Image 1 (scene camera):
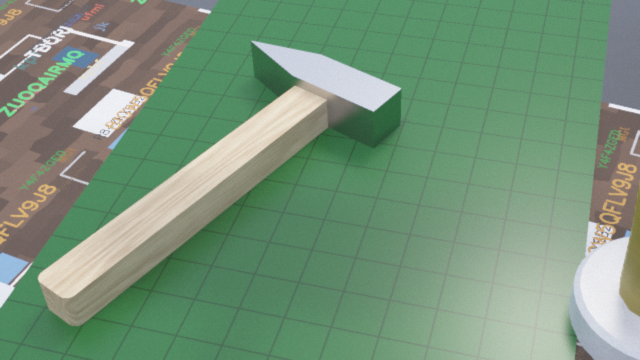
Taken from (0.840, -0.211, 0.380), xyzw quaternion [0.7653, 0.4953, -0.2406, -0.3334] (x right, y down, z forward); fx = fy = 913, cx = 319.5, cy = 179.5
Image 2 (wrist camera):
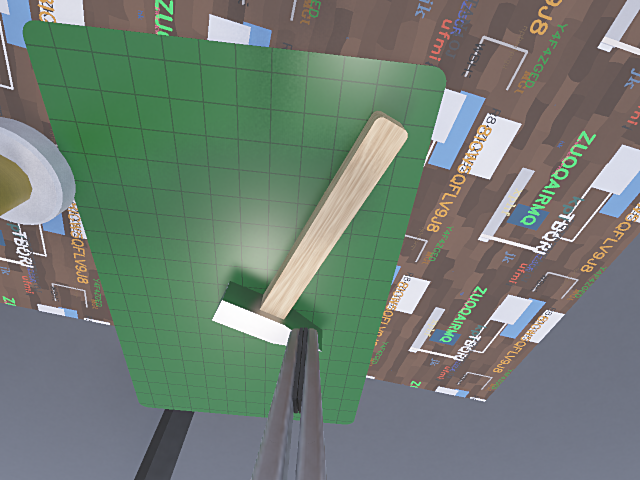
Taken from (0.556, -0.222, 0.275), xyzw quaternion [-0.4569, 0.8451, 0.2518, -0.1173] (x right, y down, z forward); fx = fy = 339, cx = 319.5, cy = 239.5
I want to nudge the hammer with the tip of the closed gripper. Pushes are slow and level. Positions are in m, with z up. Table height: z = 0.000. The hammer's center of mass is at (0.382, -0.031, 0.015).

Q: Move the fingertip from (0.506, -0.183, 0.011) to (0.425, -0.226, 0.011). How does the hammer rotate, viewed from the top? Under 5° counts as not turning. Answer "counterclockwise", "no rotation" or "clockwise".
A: clockwise
